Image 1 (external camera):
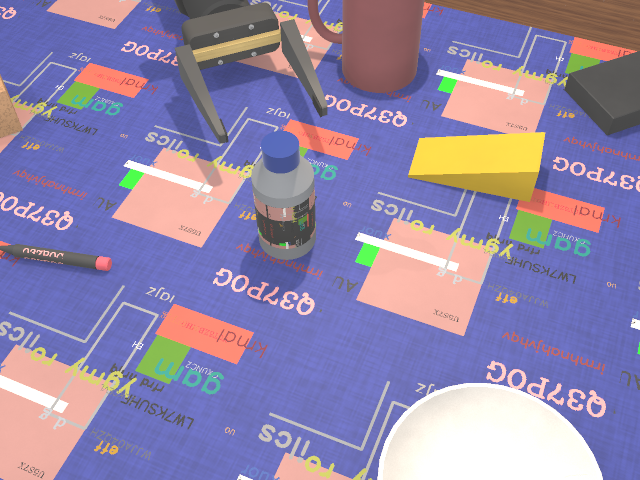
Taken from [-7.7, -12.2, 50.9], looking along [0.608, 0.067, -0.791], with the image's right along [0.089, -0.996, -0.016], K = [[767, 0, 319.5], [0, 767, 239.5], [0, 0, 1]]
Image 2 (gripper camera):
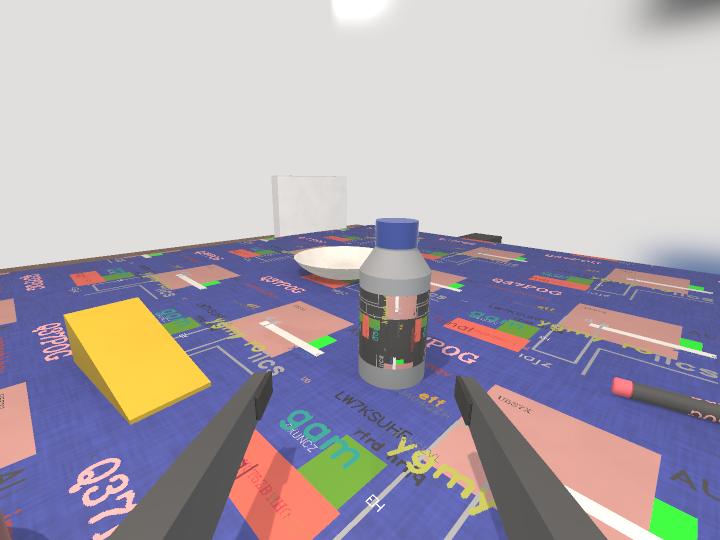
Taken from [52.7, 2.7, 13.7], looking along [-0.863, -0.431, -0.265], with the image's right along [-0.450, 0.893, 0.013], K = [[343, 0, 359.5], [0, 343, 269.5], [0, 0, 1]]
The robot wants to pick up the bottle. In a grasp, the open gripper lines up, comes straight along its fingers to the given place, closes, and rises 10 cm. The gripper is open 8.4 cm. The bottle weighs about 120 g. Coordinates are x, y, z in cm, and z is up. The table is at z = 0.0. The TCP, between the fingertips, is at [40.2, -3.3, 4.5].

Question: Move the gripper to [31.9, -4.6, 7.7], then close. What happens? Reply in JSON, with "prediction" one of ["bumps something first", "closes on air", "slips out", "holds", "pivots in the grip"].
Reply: {"prediction": "holds"}

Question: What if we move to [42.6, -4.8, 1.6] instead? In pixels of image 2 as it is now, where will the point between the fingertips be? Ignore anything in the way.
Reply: [306, 461]

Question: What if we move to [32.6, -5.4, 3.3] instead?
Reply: [383, 333]
